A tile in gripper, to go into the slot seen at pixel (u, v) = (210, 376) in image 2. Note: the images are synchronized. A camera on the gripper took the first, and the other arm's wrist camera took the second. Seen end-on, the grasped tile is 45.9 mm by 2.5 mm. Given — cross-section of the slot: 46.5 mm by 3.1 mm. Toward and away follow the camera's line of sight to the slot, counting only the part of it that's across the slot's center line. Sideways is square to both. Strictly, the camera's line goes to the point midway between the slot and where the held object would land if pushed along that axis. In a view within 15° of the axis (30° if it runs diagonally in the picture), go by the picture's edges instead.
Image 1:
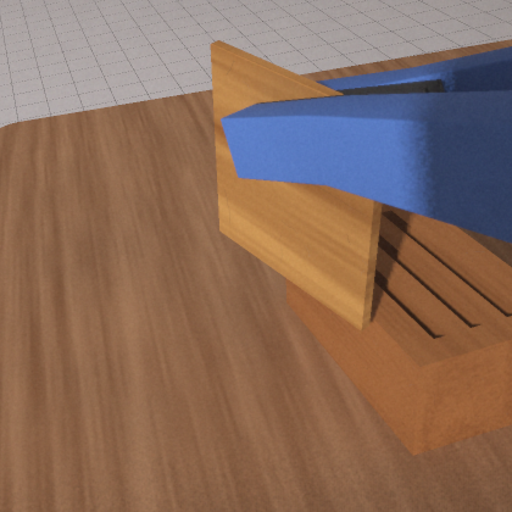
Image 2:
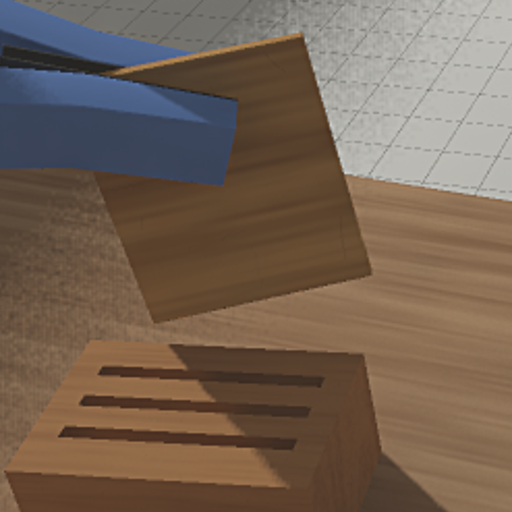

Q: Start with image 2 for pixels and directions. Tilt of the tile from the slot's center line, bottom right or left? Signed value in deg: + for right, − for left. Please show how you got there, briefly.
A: Bottom at (264, 296)
50 mm back along its center line: (192, 89)
If it were straight, that would be at (217, 92)
The difference has a component of 23.2 px left
At about 5.43 px/mm, that's 23.2 / 5.43 = 4.3 mm
Its rear end leans asin(4.3 / 50) = 5° that way, so its bottom points right
Final answer: 5

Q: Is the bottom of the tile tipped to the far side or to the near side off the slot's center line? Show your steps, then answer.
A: If it were straight, the tile would be seen about 54° from end-on
It's seen about 58° from end-on
Its rear end leans 58 - 54 = 4° to the far side, so its bottom points to the near side
Final answer: Near side

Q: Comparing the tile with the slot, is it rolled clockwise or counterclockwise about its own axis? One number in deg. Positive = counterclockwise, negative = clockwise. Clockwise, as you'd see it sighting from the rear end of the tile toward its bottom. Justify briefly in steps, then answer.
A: Across its bottom, its midline runs from (154, 321) to (372, 272)
Matched to the slot, that would run from (162, 301) to (368, 292)
So it's rolled about 18° counterclockwise
Final answer: 18

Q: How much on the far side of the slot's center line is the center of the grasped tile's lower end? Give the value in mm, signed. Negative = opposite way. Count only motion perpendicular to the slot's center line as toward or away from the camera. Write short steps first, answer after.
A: Image 2: bottom at (264, 296), slot at (210, 376)
Image 1: bottom at (287, 274), slot at (376, 276)
Let g be the gap along the axis, d the offset away from image 2's camera, and s the offset to the right in image 2
s ≈ 14.0 mm
In image 2 it looks 13.1 mm out along the axis: 0.78 g + 0.62 d - 0.02 s = 13.1
In image 1 it looks -1.5 mm out along the axis: 0.79 g - 0.54 d + 0.29 s = -1.5
Solving: g = 4.1 mm, d = 16.4 mm
Final answer: 16.4

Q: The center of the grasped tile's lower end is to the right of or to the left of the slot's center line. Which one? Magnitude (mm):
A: 14.0 mm right

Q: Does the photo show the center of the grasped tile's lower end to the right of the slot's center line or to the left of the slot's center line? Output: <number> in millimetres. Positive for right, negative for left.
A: 14.0

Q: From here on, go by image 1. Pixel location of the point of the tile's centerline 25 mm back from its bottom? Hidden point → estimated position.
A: (289, 195)

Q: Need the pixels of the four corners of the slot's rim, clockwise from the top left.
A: (320, 229), (331, 226), (446, 335), (433, 339)

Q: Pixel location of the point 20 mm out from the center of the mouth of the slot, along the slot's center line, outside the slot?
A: (379, 209)

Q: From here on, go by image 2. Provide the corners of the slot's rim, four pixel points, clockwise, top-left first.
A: (103, 365), (325, 376), (320, 387), (96, 375)

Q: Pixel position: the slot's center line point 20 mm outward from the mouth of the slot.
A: (189, 298)

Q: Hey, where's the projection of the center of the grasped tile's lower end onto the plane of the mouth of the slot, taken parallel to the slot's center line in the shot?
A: (267, 312)

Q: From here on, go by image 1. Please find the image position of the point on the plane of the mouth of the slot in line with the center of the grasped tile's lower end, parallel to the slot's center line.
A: (288, 287)
